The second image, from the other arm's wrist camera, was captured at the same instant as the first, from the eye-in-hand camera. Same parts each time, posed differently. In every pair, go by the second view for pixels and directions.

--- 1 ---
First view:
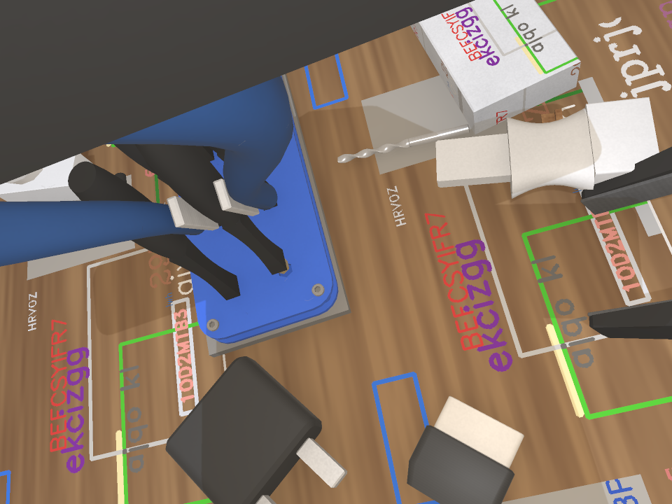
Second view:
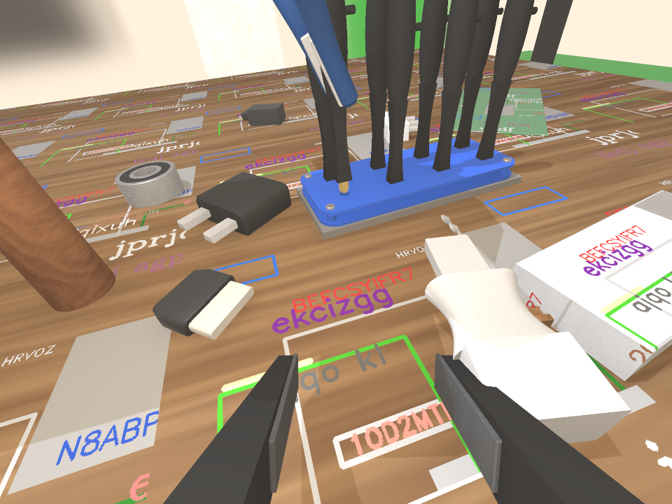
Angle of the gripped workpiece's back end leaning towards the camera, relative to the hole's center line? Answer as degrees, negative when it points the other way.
0
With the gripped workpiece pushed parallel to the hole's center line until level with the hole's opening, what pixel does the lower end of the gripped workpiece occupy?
(344, 193)
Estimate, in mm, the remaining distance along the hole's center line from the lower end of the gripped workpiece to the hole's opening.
1 mm

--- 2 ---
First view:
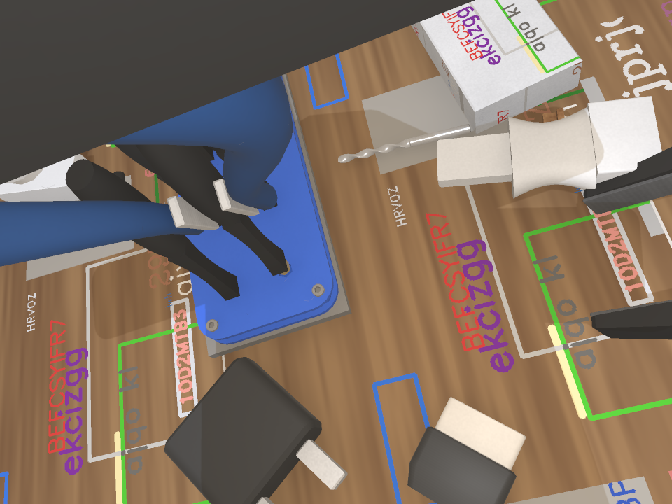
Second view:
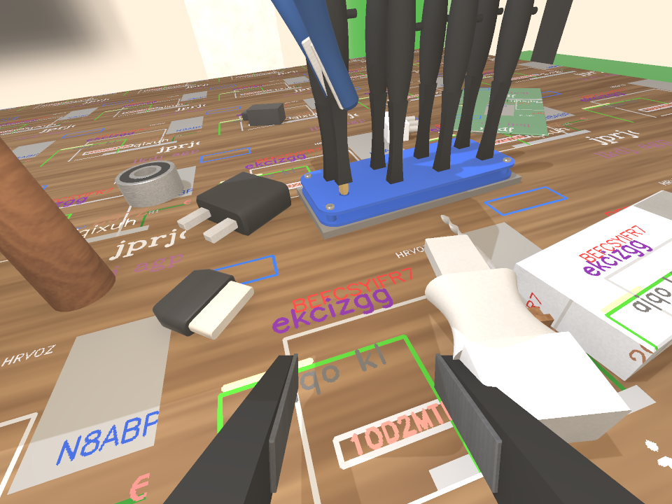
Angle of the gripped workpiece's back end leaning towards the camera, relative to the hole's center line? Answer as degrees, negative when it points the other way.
0
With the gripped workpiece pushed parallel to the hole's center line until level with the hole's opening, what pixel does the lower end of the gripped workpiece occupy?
(344, 193)
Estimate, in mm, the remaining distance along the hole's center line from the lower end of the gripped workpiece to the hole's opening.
0 mm

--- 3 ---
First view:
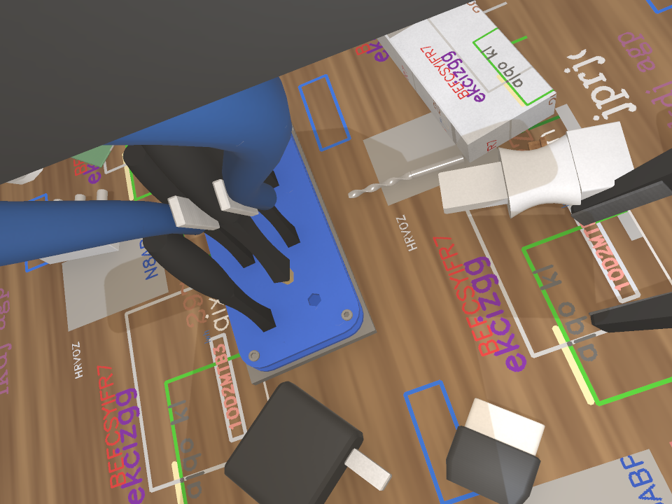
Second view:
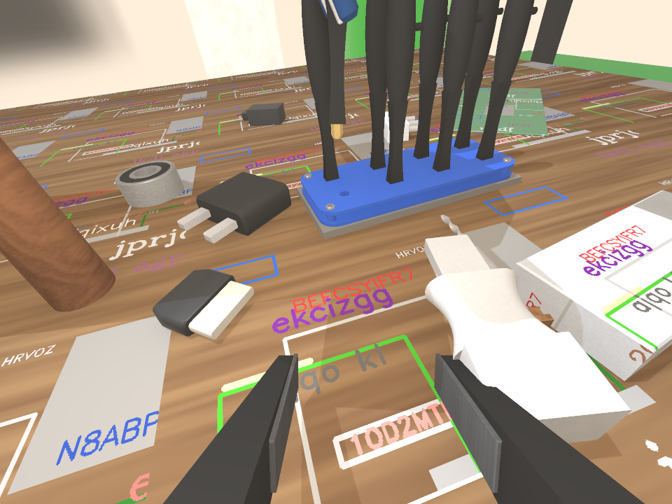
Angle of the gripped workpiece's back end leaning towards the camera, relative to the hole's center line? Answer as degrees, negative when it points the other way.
-2
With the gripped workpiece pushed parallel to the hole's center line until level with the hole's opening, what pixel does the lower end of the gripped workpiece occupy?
(341, 193)
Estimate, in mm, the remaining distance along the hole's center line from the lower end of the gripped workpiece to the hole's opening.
29 mm

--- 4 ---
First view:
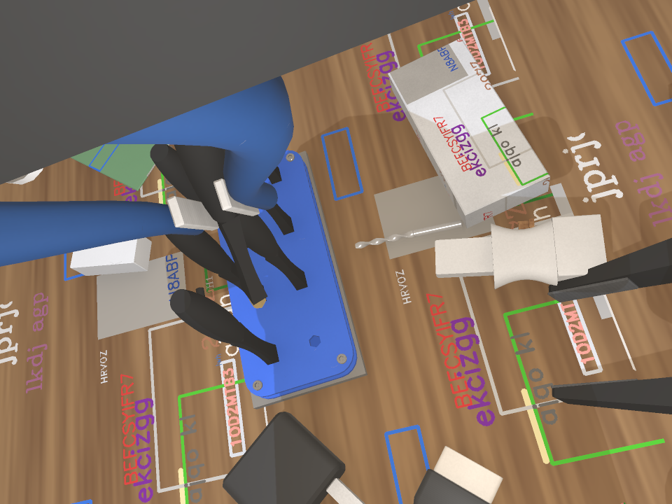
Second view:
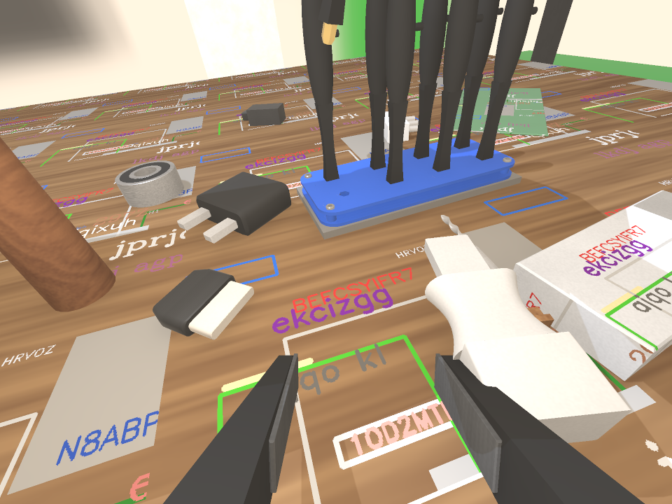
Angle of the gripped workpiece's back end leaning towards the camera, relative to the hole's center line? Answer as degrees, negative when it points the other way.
7
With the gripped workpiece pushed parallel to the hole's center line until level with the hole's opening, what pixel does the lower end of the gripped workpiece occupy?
(340, 194)
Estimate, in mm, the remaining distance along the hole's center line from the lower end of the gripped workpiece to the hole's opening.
65 mm

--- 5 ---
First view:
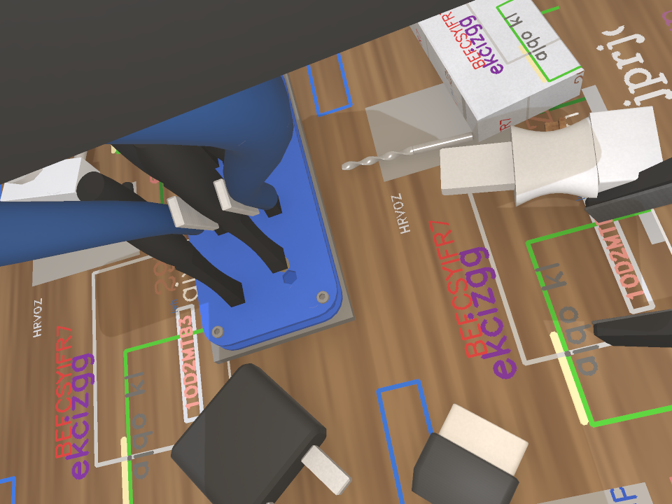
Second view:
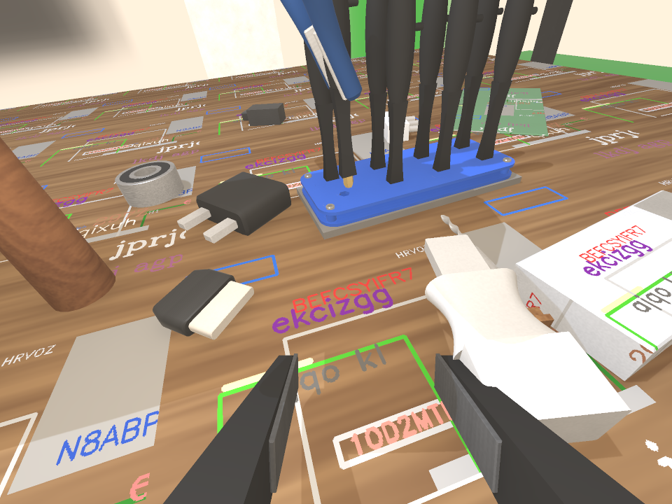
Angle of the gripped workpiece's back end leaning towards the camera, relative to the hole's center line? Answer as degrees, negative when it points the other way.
0
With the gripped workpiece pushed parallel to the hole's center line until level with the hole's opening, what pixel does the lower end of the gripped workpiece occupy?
(349, 192)
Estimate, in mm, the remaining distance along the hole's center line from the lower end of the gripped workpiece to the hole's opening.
3 mm
